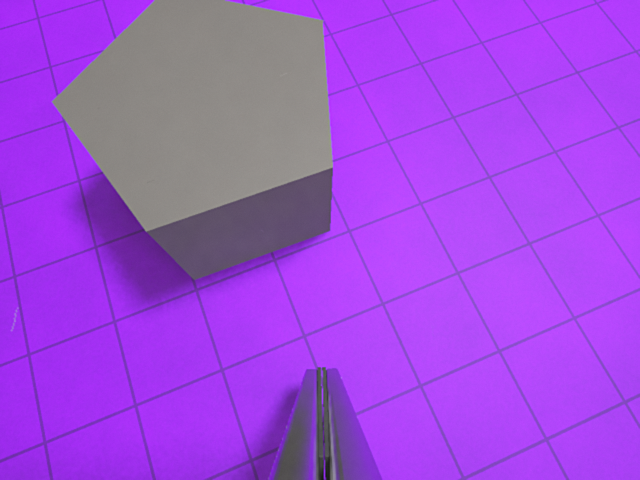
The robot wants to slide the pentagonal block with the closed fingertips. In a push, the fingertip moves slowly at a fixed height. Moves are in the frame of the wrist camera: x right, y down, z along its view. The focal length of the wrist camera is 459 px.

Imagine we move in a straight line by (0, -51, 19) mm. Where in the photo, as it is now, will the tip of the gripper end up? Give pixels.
(323, 175)

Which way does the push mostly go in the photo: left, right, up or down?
up

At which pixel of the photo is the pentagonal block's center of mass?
(221, 139)

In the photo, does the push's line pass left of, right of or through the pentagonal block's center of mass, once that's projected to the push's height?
Right of it

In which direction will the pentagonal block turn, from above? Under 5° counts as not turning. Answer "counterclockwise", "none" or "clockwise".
counterclockwise
